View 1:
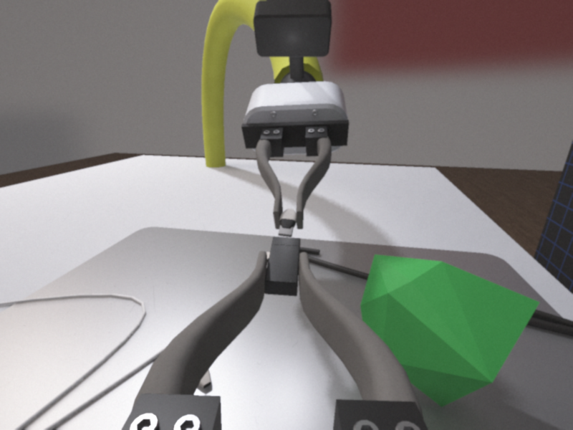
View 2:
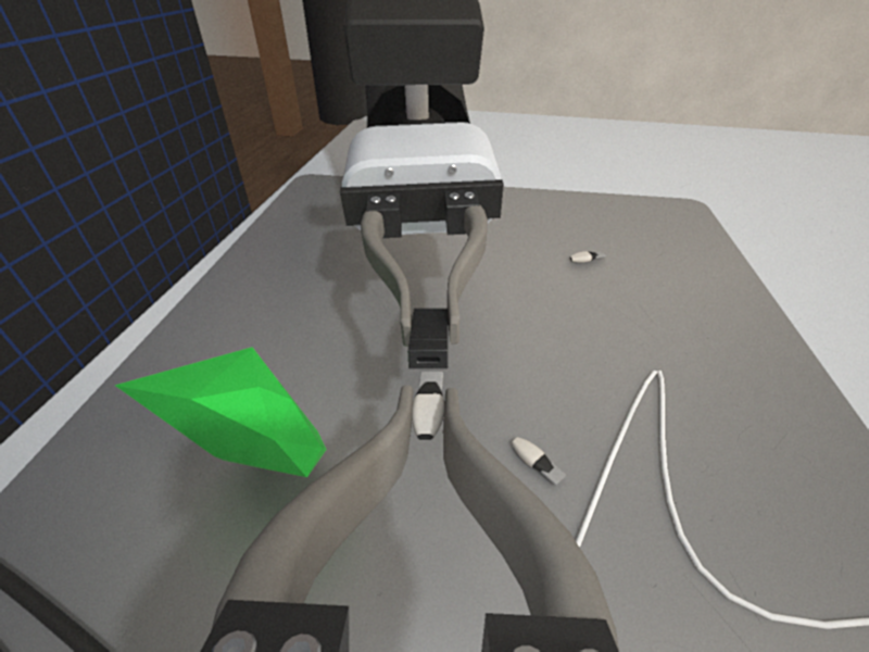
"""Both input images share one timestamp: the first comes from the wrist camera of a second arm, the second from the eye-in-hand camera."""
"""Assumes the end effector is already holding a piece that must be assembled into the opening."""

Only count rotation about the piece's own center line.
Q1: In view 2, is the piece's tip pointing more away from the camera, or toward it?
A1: away
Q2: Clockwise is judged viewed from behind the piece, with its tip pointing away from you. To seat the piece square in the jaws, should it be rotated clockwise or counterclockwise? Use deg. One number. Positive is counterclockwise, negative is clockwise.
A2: -7
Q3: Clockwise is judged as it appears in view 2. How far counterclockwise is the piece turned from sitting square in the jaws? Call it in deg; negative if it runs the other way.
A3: 7
